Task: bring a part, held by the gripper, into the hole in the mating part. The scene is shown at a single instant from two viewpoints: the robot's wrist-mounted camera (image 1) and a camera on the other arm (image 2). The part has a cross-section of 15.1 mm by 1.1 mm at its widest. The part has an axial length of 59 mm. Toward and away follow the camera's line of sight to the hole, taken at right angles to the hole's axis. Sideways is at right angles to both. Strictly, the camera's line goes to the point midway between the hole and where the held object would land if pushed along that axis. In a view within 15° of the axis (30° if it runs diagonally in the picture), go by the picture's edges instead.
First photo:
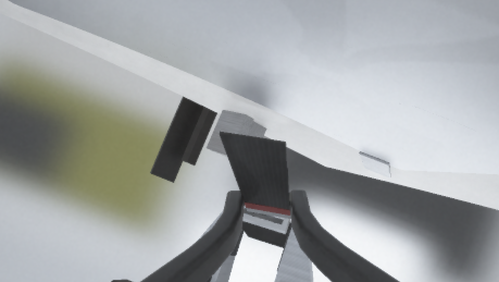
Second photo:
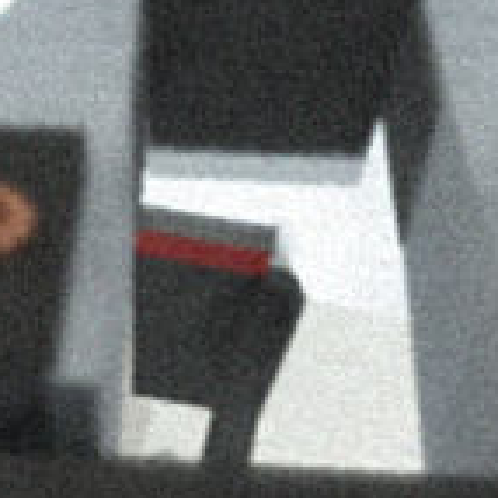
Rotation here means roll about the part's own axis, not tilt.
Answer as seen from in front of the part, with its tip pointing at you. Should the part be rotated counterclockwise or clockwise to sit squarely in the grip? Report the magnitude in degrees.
clockwise, 12°
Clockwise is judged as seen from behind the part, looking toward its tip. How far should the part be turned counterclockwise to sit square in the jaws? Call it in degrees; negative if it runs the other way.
12
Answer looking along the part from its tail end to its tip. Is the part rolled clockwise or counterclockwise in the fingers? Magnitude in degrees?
clockwise, 12°
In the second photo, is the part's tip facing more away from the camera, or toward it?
toward
